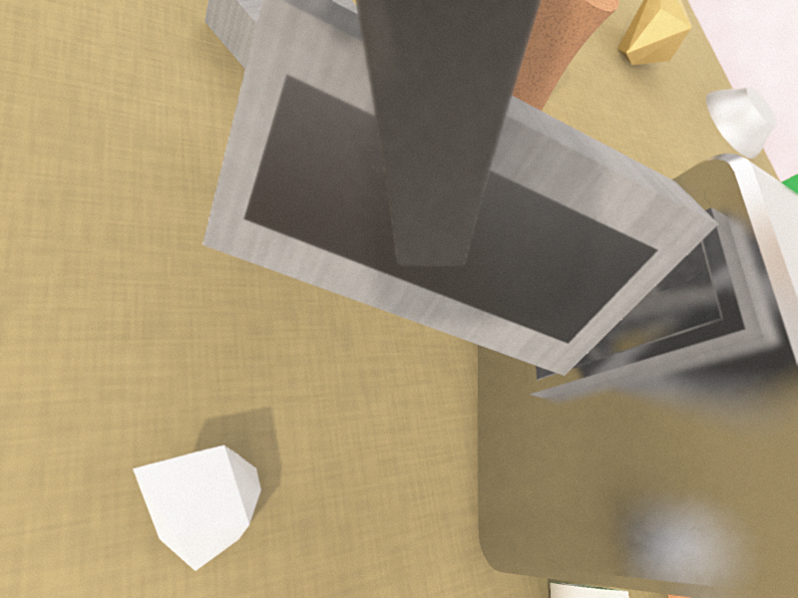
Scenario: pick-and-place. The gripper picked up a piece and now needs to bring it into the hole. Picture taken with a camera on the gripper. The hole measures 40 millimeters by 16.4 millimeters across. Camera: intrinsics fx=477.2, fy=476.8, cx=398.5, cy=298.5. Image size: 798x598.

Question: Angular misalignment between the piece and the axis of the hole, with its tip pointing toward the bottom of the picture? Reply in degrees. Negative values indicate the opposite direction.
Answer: 1
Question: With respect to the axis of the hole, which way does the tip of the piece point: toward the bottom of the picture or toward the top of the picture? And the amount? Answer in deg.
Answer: 1° down
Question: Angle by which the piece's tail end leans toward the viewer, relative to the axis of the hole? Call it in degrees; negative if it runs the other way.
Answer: -9
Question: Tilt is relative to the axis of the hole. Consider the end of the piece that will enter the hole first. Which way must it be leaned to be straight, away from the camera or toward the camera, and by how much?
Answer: Away from the camera, 9°
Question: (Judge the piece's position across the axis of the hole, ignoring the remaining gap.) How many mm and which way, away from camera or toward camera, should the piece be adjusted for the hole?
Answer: 1 mm away from the camera.
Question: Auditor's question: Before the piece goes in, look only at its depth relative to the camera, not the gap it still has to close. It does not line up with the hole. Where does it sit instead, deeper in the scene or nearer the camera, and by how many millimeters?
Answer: Nearer the camera, 1 mm
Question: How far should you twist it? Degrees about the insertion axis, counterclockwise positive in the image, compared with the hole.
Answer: -23
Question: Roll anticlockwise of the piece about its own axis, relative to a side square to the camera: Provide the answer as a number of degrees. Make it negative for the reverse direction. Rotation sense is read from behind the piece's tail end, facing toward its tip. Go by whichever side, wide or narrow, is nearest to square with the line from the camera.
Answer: -24
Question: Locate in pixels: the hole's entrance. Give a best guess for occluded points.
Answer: [607, 313]
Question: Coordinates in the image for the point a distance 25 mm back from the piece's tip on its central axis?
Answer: [507, 236]
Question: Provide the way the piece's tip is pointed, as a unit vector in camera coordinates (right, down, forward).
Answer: [0.91, 0.34, 0.26]
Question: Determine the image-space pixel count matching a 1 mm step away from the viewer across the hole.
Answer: 3.9
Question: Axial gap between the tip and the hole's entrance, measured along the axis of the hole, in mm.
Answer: 2 mm
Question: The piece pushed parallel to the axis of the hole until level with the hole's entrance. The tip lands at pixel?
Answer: [626, 288]
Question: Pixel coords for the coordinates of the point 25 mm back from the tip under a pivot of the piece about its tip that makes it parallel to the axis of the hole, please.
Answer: [516, 242]
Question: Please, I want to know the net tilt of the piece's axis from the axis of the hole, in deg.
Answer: 9
